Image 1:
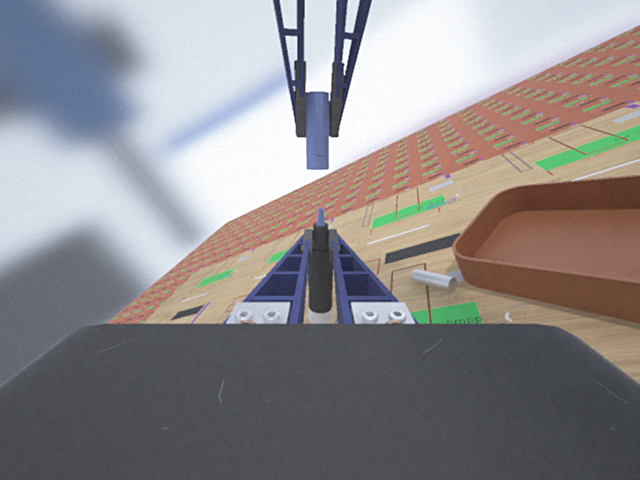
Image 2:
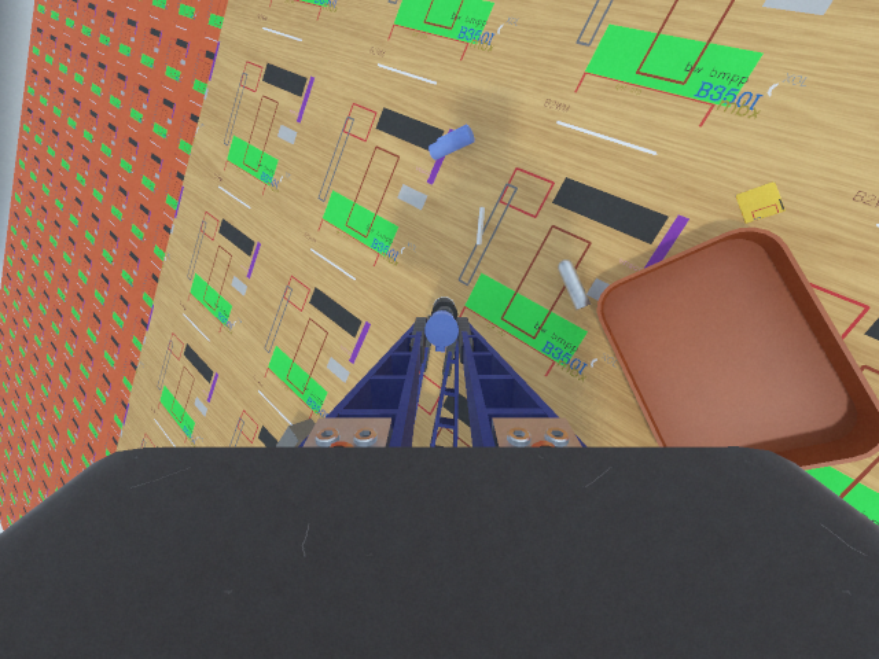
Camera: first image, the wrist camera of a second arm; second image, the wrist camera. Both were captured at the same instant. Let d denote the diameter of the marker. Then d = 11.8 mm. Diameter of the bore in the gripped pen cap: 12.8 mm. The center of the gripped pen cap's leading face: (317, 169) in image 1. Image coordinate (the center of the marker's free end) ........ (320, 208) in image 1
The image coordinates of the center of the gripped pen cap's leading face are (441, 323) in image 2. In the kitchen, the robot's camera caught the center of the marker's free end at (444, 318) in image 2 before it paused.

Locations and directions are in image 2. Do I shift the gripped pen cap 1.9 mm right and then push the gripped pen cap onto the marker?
Not yet. Tilt the gripped pen cap's tail end 3° down in the image, pivoting on its leading end. Then make that move, and slide it straight on.
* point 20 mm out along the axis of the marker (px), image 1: (320, 178)
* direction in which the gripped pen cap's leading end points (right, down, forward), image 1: [0.01, 0.94, 0.34]
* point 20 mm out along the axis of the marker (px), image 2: (445, 322)
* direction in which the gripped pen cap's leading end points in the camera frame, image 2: [0.01, -0.07, 1.00]
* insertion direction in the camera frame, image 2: [0.00, -0.12, 0.99]
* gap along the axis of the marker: 25.8 mm
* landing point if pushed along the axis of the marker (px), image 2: (441, 318)
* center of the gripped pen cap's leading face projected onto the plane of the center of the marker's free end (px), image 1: (317, 209)
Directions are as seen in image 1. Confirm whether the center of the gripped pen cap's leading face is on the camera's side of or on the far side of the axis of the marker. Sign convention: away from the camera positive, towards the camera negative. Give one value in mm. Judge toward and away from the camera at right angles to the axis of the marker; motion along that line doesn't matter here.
-0.4
